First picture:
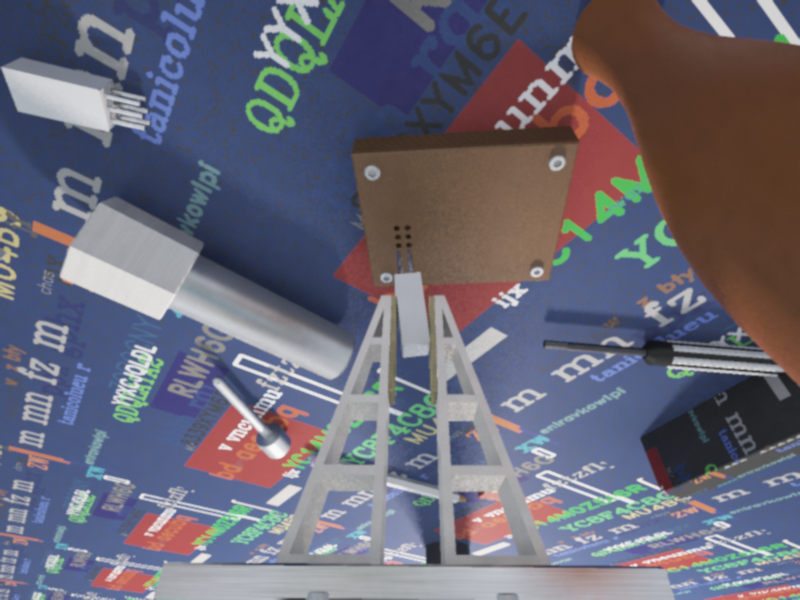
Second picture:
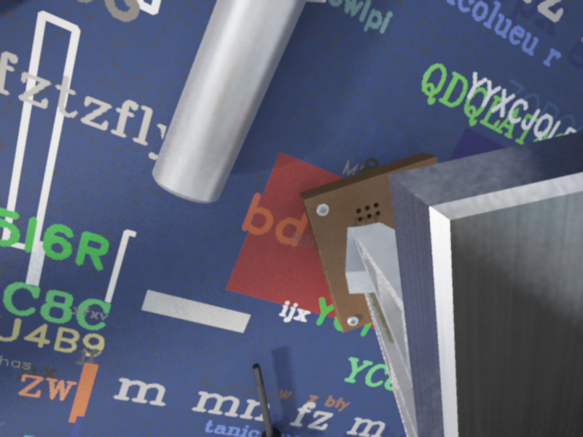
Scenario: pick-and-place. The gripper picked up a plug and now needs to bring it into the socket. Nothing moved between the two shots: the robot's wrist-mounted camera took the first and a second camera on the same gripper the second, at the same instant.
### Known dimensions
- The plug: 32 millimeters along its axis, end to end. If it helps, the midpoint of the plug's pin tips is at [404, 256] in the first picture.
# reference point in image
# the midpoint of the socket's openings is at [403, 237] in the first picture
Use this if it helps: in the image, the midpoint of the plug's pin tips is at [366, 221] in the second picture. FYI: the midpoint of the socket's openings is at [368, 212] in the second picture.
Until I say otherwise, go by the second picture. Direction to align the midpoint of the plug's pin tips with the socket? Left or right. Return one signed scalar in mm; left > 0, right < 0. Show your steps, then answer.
Tip at [366, 221], socket at [368, 212]
Gap along the axis ≈ 6.0 mm
Pushed straight in, it lands at [360, 215]
Its miss has a component of 8.0 px left
Scale that way ≈ 2.53 px/mm
Offset = 8.0 / 2.53 = 3.2 mm
Answer: -3.2
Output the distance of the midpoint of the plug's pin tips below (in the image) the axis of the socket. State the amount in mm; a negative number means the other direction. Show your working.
Tip at [366, 221], socket at [368, 212]
Gap along the axis ≈ 6.0 mm
Pushed straight in, it lands at [360, 215]
Its miss has a component of 2.8 px toward the bottom of the picture
Scale that way ≈ 2.5 px/mm
Offset = 2.8 / 2.5 = 1.1 mm
Answer: +1.1
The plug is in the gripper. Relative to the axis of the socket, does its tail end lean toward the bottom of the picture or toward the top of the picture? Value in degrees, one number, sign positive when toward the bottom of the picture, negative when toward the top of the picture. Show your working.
Tip at [366, 221]
30 mm back along its center line: [368, 276]
If it were straight, that would be at [405, 258]
The difference has a component of 19.2 px toward the bottom of the picture
At about 3.2 px/mm, that's 19.2 / 3.2 = 6.0 mm
Its tail end leans asin(6.0 / 30) = 12° that way, so its tip points toward the top of the picture
Answer: +12
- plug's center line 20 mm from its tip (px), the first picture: [411, 312]
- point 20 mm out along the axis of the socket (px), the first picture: [401, 277]
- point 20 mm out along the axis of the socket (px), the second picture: [391, 232]
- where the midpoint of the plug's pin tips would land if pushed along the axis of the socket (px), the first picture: [404, 245]
